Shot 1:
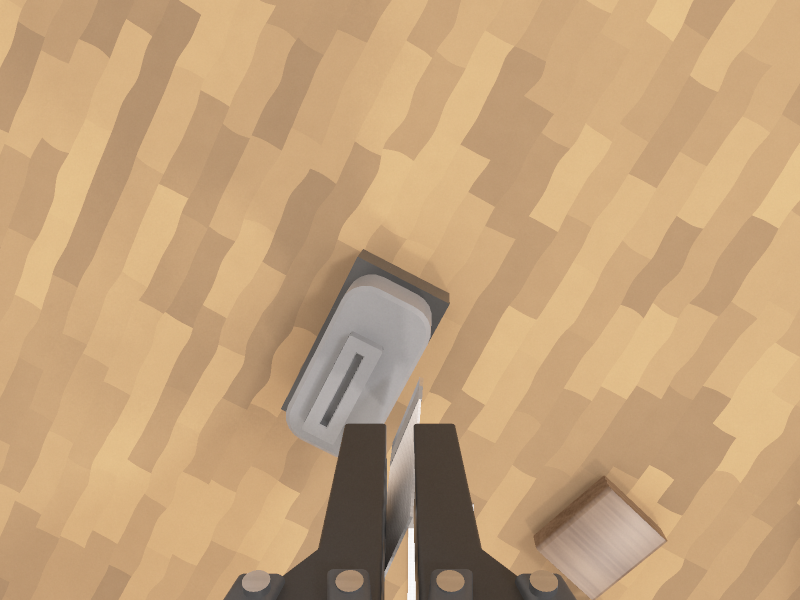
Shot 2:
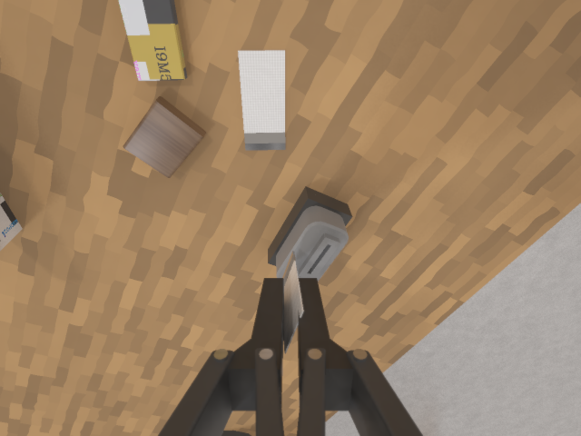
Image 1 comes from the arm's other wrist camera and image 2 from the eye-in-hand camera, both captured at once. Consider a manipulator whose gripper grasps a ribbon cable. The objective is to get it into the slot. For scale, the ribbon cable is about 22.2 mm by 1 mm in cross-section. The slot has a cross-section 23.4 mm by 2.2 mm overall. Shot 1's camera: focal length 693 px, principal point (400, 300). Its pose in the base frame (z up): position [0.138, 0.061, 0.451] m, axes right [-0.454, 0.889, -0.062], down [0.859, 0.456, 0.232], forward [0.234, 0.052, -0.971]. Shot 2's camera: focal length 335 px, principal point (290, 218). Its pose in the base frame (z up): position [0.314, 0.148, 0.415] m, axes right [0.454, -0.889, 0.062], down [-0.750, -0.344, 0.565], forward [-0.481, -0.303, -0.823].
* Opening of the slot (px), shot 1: (341, 391)
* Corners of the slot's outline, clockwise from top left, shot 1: (356, 353), (363, 357), (326, 427), (319, 424)
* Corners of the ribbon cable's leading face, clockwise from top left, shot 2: (292, 250), (294, 251), (281, 285), (279, 284)
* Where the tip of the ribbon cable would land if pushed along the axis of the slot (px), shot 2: (286, 258)
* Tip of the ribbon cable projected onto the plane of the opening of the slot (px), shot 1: (409, 399)
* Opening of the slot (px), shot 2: (318, 259)
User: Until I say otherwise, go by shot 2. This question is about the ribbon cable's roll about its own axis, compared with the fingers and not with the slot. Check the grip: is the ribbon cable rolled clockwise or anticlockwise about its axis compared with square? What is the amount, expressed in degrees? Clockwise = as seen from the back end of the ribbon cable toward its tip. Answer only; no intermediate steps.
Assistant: 19° clockwise
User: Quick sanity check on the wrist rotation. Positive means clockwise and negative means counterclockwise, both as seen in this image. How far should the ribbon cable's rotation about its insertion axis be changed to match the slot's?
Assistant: 8°
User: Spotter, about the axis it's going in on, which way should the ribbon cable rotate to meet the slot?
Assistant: Clockwise
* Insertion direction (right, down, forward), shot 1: [0.06, -0.23, 0.97]
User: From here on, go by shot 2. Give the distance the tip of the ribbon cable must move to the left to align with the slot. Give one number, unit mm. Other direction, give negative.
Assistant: -18.4
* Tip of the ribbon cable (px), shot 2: (286, 268)
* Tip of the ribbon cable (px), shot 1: (407, 411)
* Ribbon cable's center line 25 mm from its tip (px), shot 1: (401, 473)
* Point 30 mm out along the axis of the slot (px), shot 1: (322, 437)
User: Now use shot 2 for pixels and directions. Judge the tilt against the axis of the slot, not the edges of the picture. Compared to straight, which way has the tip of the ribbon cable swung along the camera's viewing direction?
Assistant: Away from the camera
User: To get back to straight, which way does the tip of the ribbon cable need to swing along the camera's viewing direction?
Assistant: Toward the camera
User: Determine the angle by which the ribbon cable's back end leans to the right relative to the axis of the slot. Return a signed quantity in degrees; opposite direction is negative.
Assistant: 2
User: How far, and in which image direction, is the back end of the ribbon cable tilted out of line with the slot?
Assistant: 2° to the right
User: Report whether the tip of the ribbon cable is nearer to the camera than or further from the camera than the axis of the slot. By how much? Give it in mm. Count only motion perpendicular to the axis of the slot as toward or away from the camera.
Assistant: 4.4 mm nearer
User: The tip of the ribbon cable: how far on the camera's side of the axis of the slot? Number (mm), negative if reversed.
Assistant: 4.4
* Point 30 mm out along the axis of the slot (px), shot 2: (326, 300)
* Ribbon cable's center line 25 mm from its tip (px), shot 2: (289, 295)
